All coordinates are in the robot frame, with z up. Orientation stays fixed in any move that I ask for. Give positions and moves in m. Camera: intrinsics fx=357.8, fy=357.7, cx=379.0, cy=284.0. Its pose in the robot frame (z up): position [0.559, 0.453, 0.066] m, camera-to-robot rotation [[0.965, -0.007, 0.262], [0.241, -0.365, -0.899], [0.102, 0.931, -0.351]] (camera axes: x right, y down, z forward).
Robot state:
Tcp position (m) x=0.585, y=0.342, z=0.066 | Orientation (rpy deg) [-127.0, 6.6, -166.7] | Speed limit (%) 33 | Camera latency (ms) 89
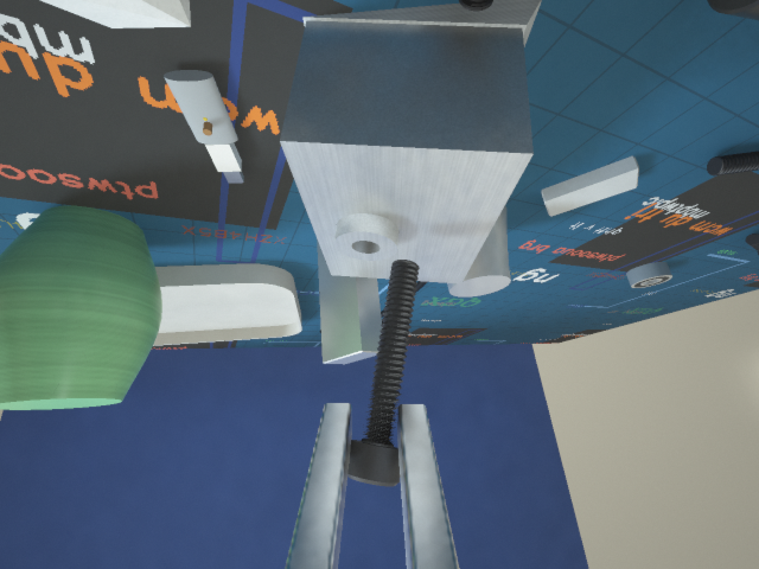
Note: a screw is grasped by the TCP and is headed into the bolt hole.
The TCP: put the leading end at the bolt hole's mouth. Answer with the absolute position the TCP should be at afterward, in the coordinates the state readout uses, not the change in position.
x=0.573, y=0.337, z=0.057
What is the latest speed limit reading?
33%
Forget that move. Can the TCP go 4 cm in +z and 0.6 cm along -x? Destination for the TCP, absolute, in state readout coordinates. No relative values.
x=0.579, y=0.342, z=0.106
